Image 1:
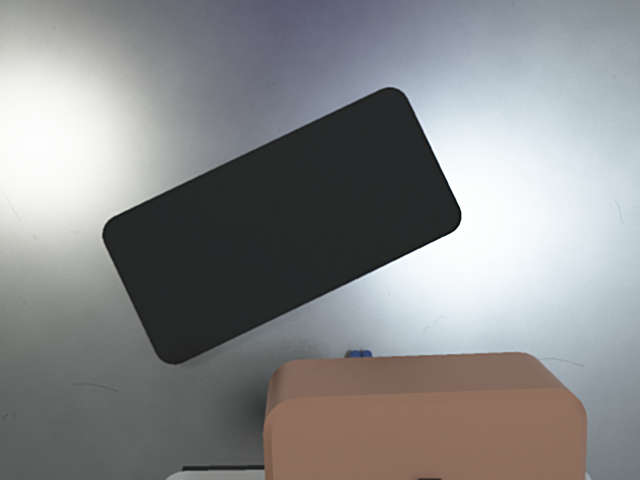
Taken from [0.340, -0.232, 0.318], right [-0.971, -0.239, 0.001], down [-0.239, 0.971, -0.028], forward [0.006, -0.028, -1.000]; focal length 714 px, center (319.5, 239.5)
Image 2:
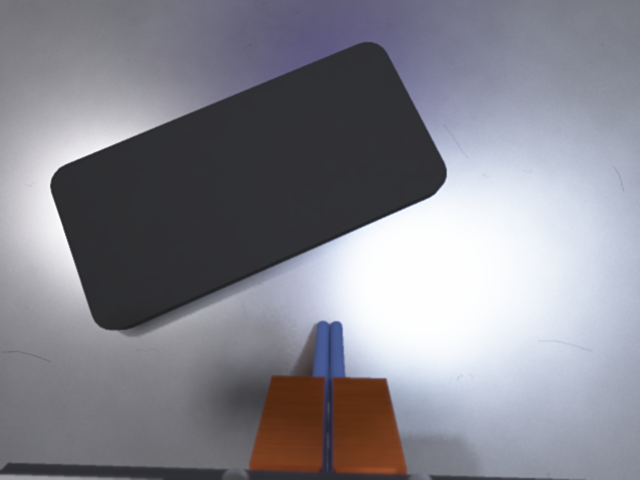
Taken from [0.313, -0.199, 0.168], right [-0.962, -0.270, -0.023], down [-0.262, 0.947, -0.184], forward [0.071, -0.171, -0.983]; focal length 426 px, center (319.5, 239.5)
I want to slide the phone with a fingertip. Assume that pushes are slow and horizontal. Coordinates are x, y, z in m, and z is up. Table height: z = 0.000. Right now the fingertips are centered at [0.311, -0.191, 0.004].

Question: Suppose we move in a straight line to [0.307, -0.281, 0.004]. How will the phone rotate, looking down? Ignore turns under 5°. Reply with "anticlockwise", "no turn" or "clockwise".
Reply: anticlockwise

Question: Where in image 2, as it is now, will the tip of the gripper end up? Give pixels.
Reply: [397, 128]

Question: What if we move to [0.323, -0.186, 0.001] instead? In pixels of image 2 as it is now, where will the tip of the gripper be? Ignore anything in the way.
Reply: [296, 345]
